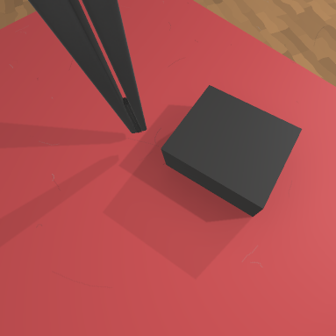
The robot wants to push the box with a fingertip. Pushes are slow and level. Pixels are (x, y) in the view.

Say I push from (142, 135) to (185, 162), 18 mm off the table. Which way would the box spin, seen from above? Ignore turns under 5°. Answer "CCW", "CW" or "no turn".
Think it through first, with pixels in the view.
In the view, it goes mostly right.
The center of mass is at (230, 148).
The push's line passes below the center of mass.
Pushing right, below the center of mass, turns it counterclockwise.
Answer: CCW
